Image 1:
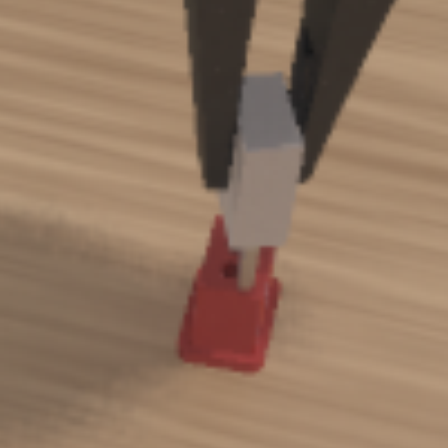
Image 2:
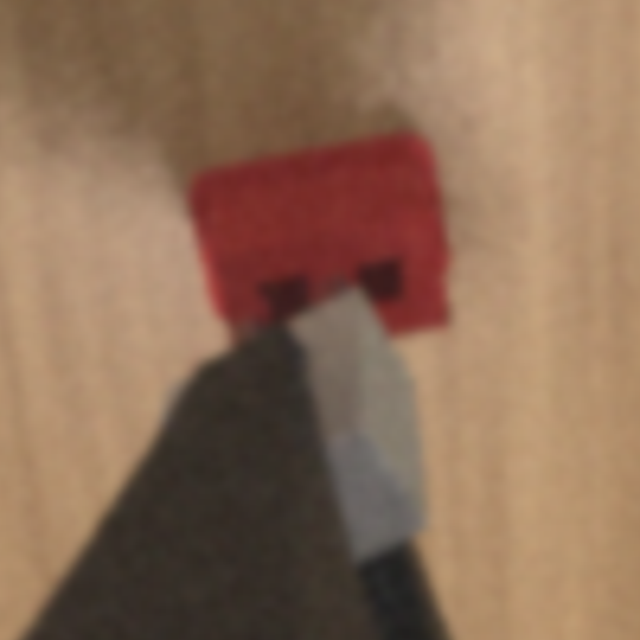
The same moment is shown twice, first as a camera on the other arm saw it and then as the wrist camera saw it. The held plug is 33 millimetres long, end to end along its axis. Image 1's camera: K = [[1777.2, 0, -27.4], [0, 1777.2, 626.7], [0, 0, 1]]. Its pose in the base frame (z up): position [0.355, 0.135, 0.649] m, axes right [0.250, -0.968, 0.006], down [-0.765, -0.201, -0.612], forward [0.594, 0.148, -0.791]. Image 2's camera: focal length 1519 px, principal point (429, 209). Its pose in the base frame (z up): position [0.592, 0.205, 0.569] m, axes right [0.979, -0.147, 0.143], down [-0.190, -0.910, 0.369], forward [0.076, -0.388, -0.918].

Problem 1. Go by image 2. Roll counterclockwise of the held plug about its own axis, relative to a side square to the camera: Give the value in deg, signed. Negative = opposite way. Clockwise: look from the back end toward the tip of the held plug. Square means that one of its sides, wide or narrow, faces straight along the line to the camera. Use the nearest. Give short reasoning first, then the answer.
Across its tip, its midline runs from (241, 337) to (347, 282)
Square to the camera, that would run from (232, 307) to (355, 312)
So it's rolled about 33° counterclockwise
So: 33
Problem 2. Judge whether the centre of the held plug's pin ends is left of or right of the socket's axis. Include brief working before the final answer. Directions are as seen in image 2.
Tip at (294, 310), socket at (334, 292)
Gap along the axis ≈ 0.6 mm
Pushed straight in, it lands at (293, 307)
Its miss has a component of 42.6 px left
Scale that way ≈ 11.74 px/mm
Offset = 42.6 / 11.74 = 3.6 mm
So: Left
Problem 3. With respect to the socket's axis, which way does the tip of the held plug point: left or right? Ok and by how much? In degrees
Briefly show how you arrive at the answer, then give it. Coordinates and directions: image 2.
Tip at (294, 310)
10 mm back along its center line: (291, 366)
If it were straight, that would be at (301, 364)
The difference has a component of 10.6 px left
At about 12.71 px/mm, that's 10.6 / 12.71 = 0.8 mm
Its back end leans asin(0.8 / 10) = 5° that way, so its tip points right
So: Right, 5°
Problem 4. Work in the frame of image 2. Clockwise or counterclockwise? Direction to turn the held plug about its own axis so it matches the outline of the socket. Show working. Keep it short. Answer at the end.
Across its tip, its midline runs from (241, 337) to (347, 282)
Matched to the socket, that would run from (233, 320) to (354, 300)
So it's rolled about 20° counterclockwise
So: Clockwise
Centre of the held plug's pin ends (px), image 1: (240, 265)
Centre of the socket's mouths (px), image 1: (239, 253)
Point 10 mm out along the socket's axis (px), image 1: (247, 206)
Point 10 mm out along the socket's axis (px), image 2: (345, 345)
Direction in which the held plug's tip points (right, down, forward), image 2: [-0.06, -0.38, 0.92]
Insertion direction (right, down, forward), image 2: [-0.14, -0.37, 0.92]
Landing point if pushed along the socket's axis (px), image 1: (239, 268)
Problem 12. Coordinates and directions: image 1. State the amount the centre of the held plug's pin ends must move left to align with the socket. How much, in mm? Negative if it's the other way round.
0.4
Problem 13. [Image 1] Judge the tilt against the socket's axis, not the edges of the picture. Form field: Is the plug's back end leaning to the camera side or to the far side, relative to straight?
The back end leans 5° to the camera side.
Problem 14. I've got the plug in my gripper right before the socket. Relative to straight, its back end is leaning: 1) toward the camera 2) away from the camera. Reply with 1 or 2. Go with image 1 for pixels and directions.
1
